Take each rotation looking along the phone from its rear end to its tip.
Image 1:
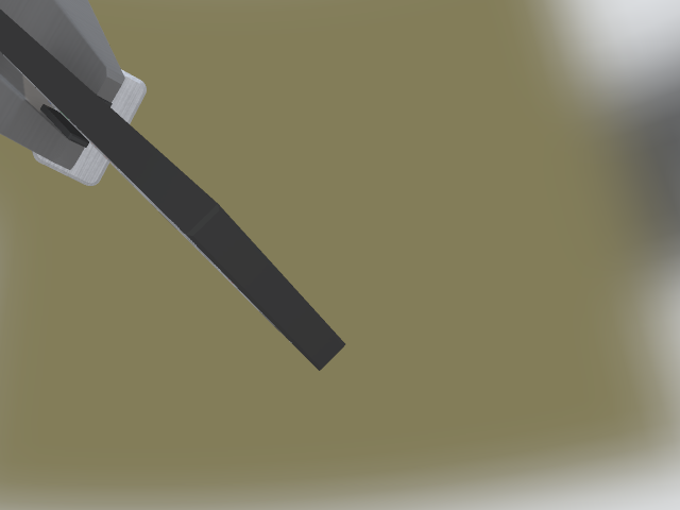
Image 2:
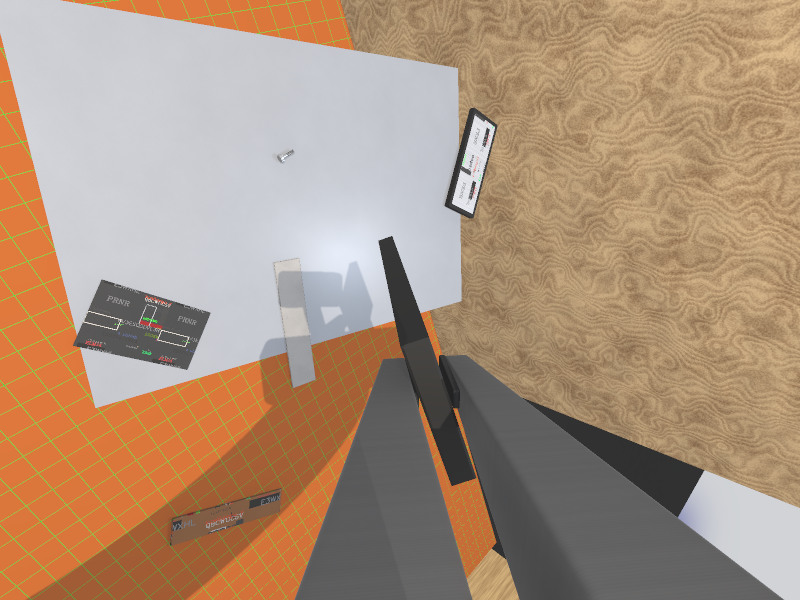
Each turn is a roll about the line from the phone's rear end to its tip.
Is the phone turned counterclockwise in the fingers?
Yes
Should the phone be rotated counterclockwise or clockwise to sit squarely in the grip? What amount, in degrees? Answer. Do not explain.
Clockwise, 17°
